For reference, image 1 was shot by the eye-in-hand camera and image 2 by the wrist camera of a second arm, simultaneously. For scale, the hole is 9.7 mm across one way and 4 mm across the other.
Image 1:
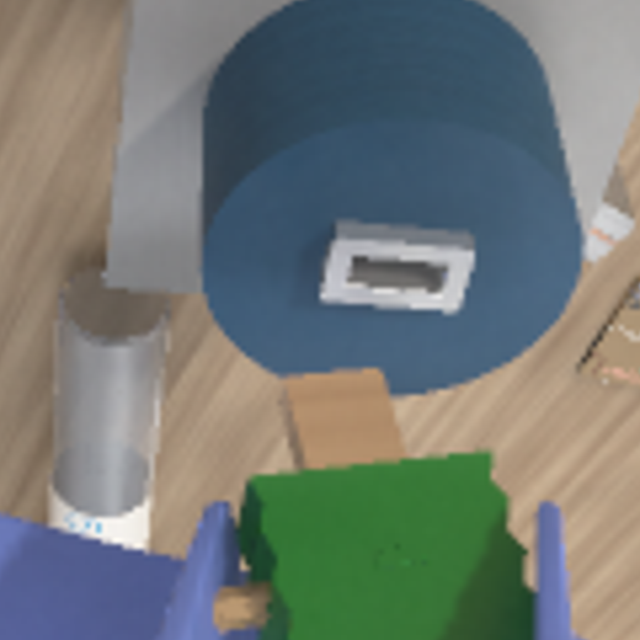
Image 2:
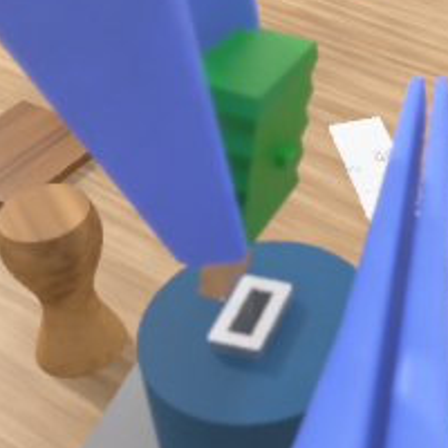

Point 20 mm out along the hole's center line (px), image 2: x=239, y=219
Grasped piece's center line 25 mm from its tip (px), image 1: x=395, y=617
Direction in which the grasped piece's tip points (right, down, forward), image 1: [-0.27, -0.86, 0.43]

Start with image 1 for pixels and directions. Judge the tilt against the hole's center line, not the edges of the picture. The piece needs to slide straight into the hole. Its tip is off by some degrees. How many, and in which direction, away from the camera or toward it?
10 degrees, toward the camera.

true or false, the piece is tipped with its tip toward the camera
true
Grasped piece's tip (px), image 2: x=224, y=280
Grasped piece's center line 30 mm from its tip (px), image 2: x=246, y=99
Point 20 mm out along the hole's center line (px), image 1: x=414, y=425
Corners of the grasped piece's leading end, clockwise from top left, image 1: x=285, y=376, x=378, y=367, x=370, y=389, x=279, y=398
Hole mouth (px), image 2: x=251, y=311

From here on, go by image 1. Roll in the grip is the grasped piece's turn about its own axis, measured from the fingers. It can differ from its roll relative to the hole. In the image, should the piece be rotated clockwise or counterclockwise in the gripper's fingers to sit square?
counterclockwise
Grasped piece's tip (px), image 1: x=328, y=383
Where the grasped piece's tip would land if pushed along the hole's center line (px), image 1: x=320, y=273
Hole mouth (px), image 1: x=397, y=275
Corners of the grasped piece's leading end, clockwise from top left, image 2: x=225, y=260, x=247, y=266, x=223, y=301, x=199, y=294
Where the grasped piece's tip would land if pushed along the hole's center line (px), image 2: x=234, y=347

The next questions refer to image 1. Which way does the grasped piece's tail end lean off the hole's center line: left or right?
Right

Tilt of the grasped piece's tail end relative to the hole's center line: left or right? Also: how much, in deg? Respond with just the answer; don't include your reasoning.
Right, 9°
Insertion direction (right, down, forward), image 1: [-0.11, -0.80, 0.59]

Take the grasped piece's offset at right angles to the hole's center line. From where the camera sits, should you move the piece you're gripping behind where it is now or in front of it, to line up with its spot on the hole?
Behind

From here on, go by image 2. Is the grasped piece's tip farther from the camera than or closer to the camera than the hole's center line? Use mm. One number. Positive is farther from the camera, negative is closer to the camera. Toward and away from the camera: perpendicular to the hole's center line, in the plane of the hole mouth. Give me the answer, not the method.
-6.9

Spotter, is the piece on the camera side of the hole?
Yes
